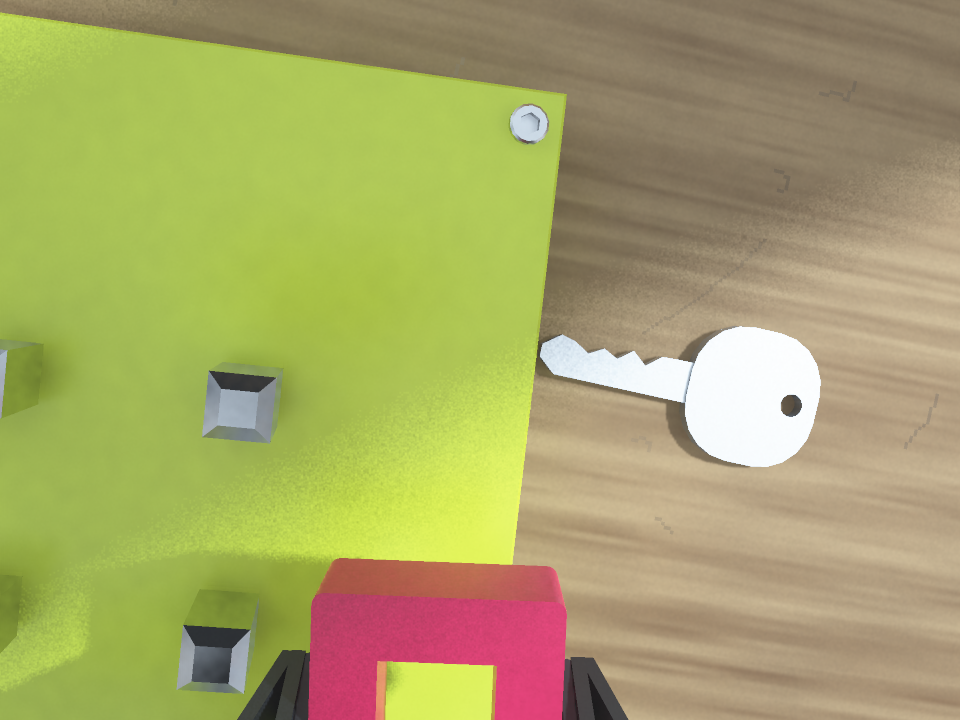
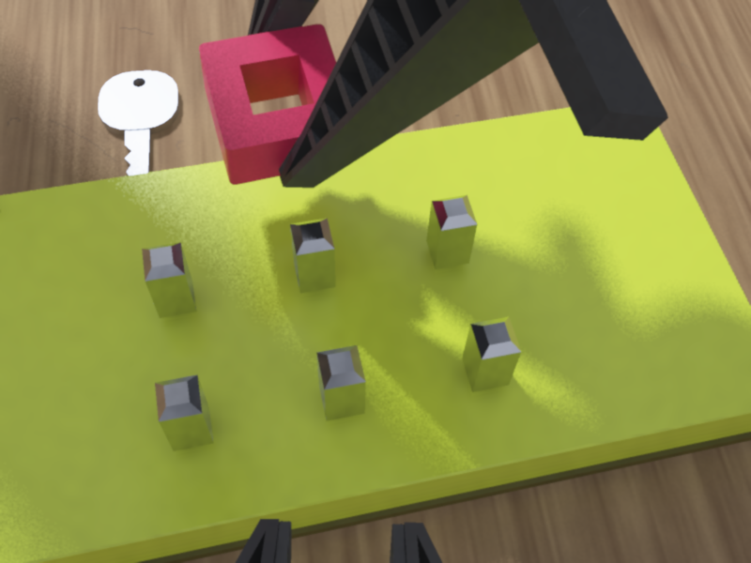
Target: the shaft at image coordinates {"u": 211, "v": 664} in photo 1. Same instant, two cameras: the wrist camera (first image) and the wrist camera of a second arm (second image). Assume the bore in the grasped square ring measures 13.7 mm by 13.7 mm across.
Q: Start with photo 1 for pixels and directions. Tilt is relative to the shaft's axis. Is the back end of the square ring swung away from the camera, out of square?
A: Yes
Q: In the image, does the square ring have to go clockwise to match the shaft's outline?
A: Yes.
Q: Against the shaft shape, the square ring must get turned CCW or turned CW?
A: CW
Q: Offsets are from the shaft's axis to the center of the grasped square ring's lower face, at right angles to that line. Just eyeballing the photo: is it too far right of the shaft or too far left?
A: It's too far right.
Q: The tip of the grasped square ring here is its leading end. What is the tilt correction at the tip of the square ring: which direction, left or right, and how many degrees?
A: Left, 8°
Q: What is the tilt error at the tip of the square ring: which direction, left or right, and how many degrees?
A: Right, 8°
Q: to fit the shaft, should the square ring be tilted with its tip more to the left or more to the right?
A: left
